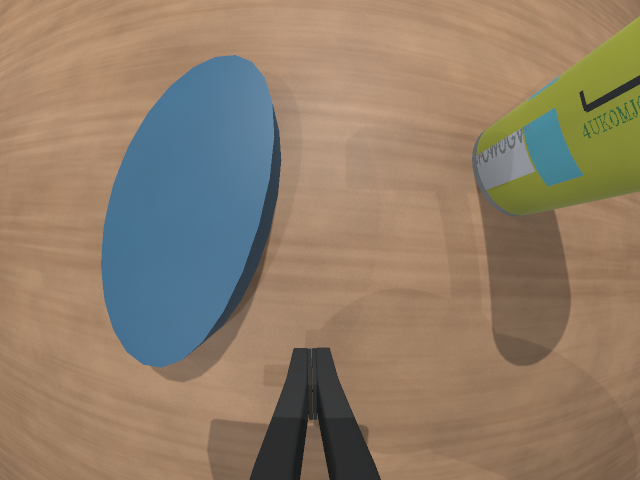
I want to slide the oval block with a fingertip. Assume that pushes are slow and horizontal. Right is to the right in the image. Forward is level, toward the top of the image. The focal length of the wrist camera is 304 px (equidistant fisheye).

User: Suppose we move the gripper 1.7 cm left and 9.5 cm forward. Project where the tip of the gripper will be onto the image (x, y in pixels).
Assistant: [272, 149]

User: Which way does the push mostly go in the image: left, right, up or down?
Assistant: up

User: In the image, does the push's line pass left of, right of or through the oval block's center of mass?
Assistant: Right of it

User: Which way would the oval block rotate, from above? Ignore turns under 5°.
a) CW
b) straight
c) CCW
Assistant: c
